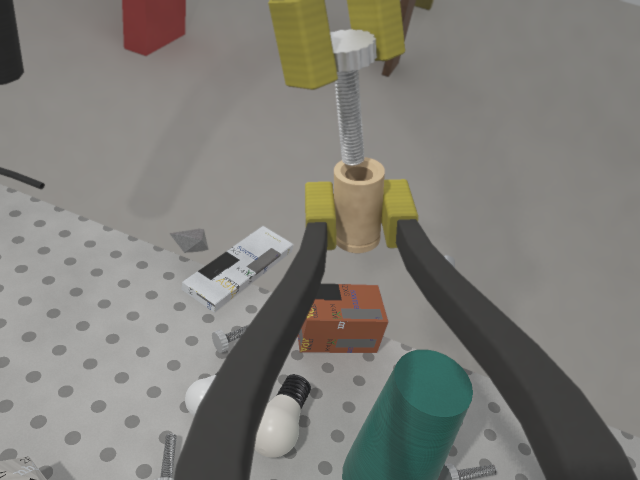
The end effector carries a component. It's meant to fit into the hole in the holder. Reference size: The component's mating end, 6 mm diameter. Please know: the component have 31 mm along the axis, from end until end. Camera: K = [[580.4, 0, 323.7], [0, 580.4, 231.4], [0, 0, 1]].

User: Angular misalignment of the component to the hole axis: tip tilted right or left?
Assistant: Right
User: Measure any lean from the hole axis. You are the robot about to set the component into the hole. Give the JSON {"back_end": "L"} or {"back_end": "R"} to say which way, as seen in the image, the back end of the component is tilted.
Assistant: {"back_end": "L"}
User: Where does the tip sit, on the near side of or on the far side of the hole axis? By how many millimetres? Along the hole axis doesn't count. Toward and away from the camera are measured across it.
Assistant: Far side, 1.7 mm
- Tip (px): [353, 159]
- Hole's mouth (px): [359, 170]
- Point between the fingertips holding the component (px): [347, 69]
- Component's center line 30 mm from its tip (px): [344, 47]
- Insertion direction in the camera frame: [0.01, 0.77, 0.64]
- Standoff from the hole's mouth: 2.1 mm
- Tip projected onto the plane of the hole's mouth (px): [353, 166]
